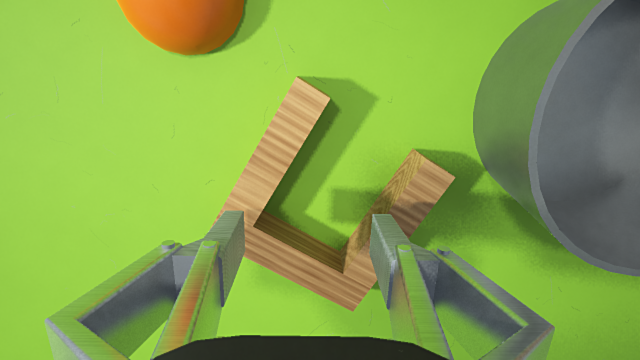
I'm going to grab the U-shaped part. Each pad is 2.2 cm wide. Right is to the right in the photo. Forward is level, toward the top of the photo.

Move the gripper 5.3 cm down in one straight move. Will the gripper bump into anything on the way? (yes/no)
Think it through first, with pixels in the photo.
Path of the gripper's tip: [308, 233] to [309, 195]
Height above the table: 4.9 cm to -0.4 cm
After 2.4 cm, a finger hits the U-shaped part at [251, 194].
Answer: yes

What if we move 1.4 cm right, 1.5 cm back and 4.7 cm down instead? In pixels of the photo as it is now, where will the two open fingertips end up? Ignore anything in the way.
[282, 219] and [379, 221]

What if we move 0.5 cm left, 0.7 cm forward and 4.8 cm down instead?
[250, 185] and [350, 188]

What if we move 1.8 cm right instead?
[280, 231] and [406, 234]

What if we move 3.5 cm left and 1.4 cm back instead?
[175, 258] and [299, 260]

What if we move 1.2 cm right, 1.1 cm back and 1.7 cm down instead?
[274, 236] and [387, 239]

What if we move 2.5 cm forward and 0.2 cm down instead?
[241, 181] and [372, 184]
